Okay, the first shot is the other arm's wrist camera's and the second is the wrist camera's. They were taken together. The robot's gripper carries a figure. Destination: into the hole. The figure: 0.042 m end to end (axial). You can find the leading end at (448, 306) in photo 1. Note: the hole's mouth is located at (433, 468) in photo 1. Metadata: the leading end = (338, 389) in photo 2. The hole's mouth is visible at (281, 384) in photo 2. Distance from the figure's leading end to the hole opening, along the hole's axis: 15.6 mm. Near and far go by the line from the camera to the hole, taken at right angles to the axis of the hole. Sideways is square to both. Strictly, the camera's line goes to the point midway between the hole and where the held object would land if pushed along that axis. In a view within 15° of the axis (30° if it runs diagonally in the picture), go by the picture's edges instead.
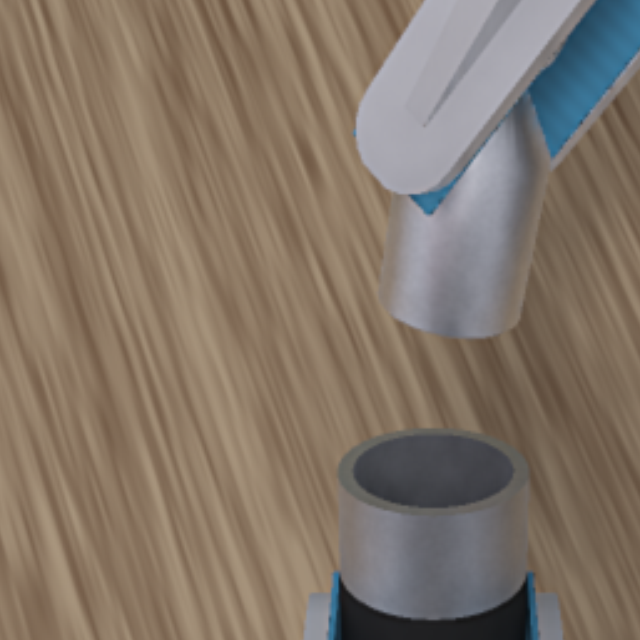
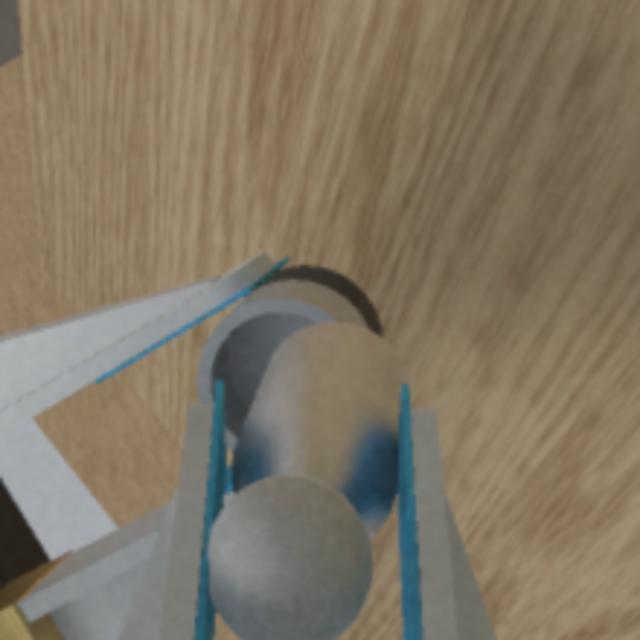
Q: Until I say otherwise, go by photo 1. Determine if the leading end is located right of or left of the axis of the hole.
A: right
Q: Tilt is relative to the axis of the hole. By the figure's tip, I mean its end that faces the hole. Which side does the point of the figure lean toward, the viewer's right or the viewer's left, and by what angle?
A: The viewer's left, 9°
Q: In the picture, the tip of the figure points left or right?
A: left
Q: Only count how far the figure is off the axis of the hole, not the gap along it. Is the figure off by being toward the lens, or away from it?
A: Away from the lens, 10 mm.
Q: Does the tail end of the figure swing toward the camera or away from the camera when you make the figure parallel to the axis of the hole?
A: away
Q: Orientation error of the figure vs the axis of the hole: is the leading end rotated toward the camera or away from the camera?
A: away
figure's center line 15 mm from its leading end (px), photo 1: (469, 185)
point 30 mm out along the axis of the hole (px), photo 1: (433, 206)
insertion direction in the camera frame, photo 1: [0.00, 0.96, 0.28]
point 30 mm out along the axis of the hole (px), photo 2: (234, 460)
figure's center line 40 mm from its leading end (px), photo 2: (277, 602)
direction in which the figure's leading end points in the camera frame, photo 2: [0.16, -0.20, 0.97]
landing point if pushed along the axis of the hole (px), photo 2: (353, 356)
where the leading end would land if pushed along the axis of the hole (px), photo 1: (447, 431)
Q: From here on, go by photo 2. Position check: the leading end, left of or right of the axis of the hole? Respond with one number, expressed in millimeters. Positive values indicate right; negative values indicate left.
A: 6
